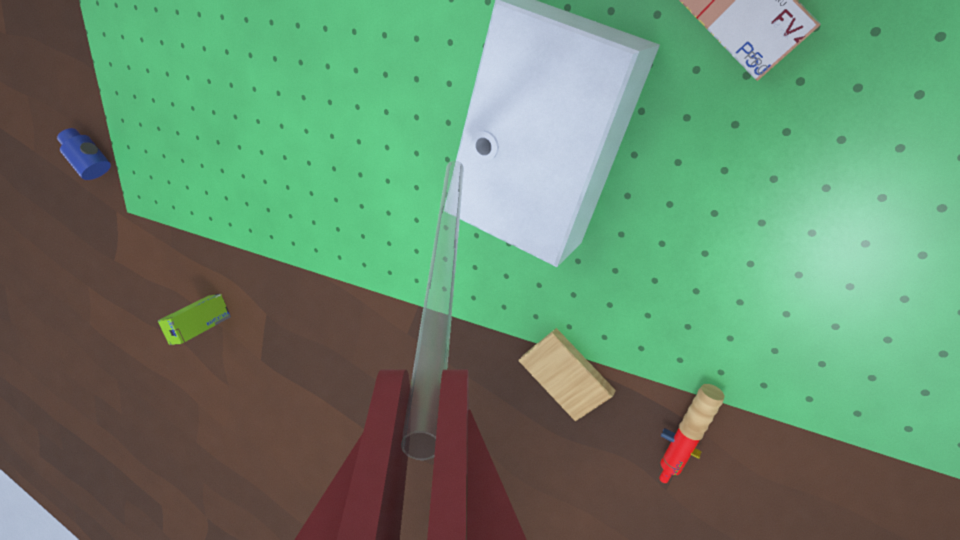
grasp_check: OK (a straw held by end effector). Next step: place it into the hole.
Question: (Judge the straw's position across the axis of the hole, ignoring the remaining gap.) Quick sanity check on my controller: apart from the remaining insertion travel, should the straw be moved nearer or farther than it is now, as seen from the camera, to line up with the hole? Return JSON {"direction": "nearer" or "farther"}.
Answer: {"direction": "nearer"}
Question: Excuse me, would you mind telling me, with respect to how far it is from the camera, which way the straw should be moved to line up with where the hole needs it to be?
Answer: Nearer the camera
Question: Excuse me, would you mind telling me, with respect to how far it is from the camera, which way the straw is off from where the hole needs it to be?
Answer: Too far from the camera
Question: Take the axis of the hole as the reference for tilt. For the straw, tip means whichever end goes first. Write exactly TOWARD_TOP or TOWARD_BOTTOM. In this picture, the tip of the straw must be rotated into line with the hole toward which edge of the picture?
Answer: TOWARD_BOTTOM
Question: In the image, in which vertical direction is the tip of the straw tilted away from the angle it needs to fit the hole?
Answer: Up
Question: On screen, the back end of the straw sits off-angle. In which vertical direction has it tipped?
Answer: Down
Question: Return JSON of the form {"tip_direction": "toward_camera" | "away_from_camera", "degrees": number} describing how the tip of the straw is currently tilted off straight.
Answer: {"tip_direction": "away_from_camera", "degrees": 23.4}
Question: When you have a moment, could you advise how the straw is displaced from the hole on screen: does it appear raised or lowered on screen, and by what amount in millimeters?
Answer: Lowered, 3.5 mm
